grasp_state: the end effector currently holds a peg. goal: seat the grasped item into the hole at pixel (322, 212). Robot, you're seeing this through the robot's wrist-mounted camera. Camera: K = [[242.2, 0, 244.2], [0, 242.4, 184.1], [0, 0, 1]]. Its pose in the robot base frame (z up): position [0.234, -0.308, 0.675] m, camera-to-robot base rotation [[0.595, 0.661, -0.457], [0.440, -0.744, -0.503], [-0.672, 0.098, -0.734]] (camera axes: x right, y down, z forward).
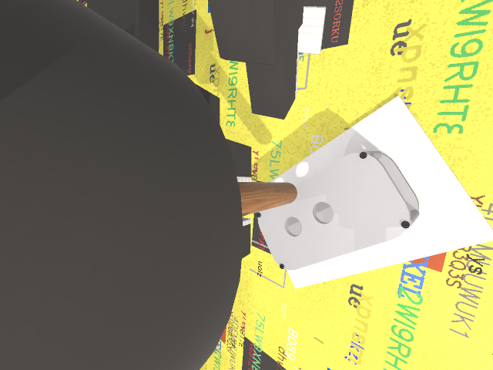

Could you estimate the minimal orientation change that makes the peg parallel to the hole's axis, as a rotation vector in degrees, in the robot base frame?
[15, -9, 0]
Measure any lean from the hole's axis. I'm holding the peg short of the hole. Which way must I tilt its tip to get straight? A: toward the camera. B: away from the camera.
A
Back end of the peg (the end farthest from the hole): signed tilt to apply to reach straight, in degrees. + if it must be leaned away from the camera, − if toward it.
17°
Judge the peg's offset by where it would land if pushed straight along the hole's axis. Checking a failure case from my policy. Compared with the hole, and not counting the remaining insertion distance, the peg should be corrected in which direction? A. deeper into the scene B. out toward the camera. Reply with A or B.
B
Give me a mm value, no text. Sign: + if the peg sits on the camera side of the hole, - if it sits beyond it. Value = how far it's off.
-13.7
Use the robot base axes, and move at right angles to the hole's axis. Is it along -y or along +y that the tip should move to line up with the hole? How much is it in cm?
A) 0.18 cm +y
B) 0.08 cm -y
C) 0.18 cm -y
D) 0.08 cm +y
A
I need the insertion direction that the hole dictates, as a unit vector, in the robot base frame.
[0.00, 0.00, -1.00]
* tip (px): [286, 193]
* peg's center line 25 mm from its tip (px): [274, 194]
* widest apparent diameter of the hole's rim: 23 px
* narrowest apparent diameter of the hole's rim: 20 px
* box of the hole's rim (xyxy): [312, 201, 333, 223]
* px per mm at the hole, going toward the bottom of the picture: 1.5
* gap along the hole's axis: 1.35 cm
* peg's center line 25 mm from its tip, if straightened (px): [264, 198]
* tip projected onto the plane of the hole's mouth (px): [296, 190]
